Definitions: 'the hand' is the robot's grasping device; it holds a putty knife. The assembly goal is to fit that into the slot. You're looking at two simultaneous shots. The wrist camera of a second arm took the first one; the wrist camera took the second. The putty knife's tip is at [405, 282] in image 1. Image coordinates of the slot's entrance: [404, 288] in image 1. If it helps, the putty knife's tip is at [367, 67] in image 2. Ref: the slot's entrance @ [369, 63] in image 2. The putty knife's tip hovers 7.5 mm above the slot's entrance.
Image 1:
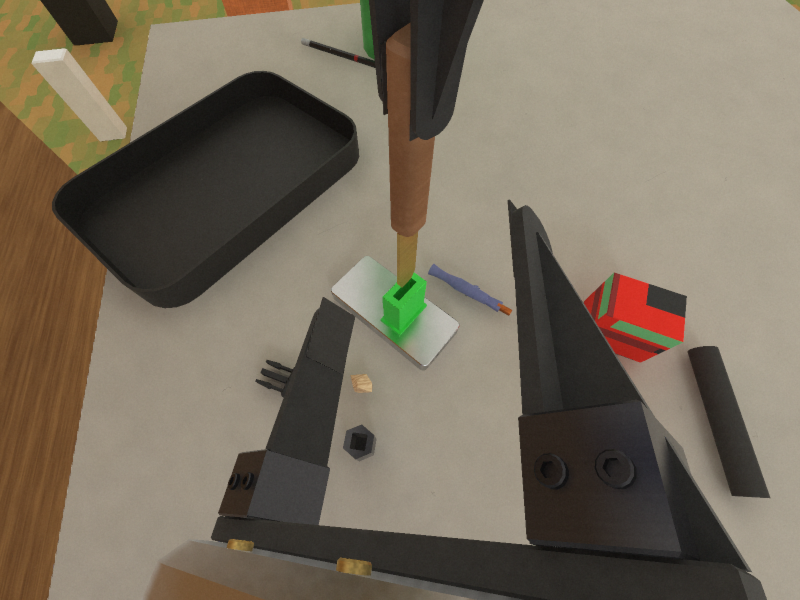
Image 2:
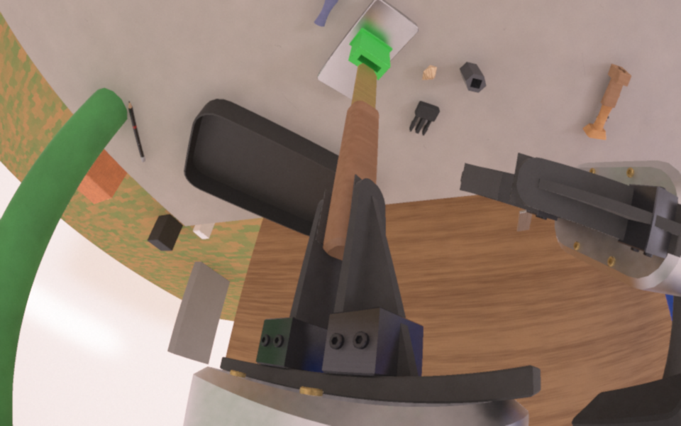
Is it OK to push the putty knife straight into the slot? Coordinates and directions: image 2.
Yes. It's lined up and straight, so slide it straight in.
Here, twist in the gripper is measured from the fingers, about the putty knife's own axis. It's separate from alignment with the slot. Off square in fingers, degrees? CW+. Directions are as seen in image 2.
-15°
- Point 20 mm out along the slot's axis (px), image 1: [405, 274]
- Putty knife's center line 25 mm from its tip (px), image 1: [406, 262]
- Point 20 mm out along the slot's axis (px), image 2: [368, 74]
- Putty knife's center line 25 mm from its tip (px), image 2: [366, 82]
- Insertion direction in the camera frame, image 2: [0.12, -0.81, 0.57]
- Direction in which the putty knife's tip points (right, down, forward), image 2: [0.12, -0.81, 0.57]
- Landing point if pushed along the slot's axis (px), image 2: [368, 63]
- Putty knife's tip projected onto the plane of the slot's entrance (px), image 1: [405, 287]
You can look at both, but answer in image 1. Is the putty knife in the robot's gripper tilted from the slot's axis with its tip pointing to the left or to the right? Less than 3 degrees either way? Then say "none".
none
